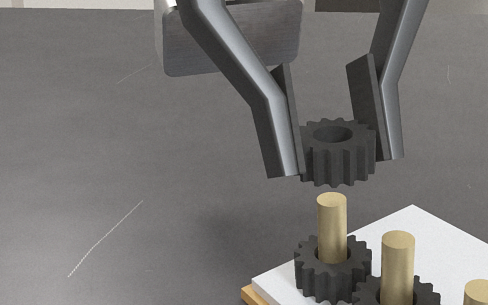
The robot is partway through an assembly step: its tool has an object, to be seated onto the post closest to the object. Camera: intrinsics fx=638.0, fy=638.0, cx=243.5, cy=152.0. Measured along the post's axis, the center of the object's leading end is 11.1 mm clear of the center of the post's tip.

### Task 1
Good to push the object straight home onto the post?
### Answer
Yes. It's lined up and straight, so guide it straight on.
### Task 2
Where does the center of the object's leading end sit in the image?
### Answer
(333, 167)
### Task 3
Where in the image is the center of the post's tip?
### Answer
(331, 199)
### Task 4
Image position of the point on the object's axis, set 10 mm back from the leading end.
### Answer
(332, 138)
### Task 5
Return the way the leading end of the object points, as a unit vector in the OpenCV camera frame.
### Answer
[0.08, 0.90, 0.44]
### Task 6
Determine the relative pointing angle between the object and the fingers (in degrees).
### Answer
28.6°
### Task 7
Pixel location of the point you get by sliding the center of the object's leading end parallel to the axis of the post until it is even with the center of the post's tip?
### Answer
(334, 198)
